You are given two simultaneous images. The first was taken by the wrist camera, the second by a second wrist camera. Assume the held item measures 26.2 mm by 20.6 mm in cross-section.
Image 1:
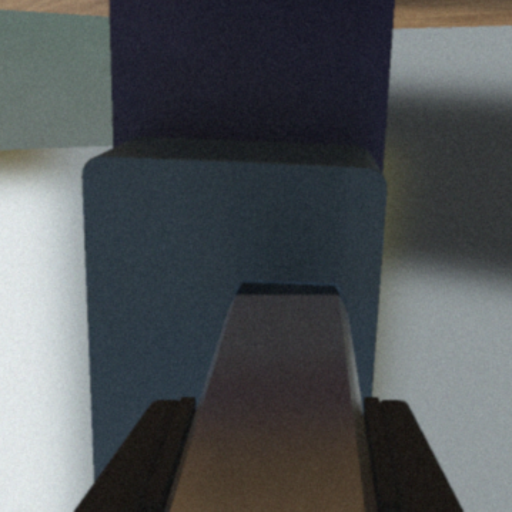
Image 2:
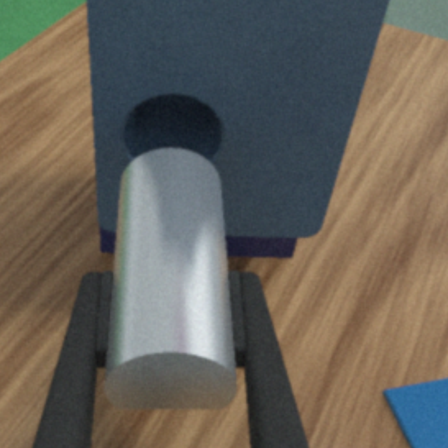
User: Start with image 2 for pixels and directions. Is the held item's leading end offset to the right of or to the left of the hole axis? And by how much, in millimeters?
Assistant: left, 0.6 mm
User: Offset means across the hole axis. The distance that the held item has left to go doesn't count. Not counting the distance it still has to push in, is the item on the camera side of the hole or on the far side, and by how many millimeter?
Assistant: On the far side, 4.7 mm.
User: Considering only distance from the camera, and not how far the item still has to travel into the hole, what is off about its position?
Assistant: It is too far from the camera
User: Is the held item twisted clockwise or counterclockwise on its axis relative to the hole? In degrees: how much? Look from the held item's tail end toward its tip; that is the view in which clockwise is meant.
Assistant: counterclockwise, 2°
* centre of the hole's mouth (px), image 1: [287, 316]
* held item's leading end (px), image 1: [287, 328]
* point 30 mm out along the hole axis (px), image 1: [281, 388]
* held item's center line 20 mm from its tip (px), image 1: [283, 381]
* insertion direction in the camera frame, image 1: [0.00, -0.20, 0.98]
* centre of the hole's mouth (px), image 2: [172, 138]
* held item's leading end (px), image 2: [170, 188]
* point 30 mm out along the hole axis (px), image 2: [173, 214]
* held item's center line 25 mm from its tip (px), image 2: [170, 258]
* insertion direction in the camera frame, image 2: [0.00, -0.72, 0.69]
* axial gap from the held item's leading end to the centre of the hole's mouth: 15.1 mm
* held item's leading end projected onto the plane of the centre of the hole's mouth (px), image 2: [170, 152]
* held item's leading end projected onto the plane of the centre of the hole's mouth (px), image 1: [290, 297]
